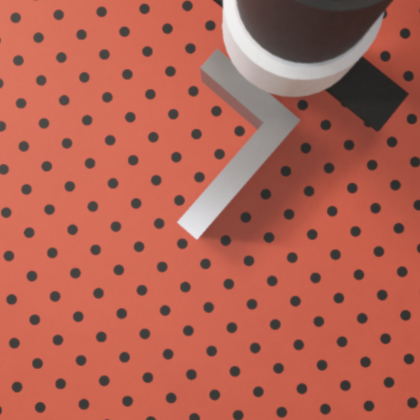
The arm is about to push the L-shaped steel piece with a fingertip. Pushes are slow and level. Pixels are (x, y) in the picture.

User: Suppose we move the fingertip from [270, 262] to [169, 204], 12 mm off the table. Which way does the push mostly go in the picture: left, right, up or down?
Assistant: left

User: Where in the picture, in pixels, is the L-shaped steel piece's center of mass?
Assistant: [238, 144]

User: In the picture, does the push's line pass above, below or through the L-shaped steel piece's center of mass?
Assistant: Below it

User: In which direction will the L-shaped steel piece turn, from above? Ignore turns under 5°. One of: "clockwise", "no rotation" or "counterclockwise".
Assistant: clockwise
